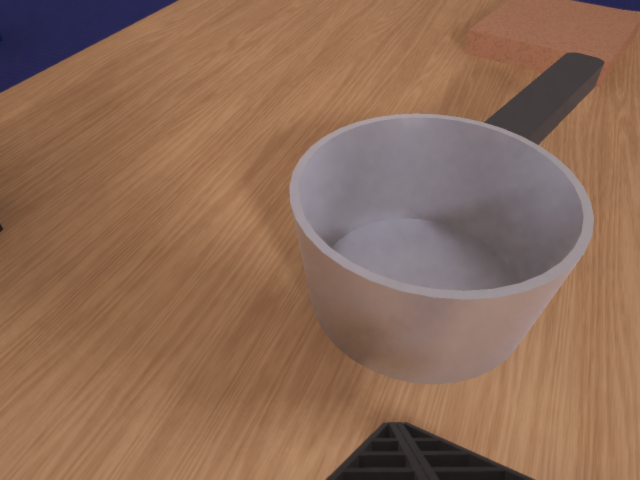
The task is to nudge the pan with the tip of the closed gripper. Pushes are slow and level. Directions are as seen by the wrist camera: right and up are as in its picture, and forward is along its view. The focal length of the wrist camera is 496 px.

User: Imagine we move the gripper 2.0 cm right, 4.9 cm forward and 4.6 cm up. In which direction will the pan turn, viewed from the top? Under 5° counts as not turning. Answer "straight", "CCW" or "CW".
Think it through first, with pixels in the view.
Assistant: The push goes from (395, 448) to (426, 279).
In the view, it goes mostly up.
The center of mass is at (433, 241). Projected to the push's height, it's at (436, 230).
The push's line passes through the center of mass.
Pushing up, through the center of mass, slides it with almost no turn.
Answer: straight
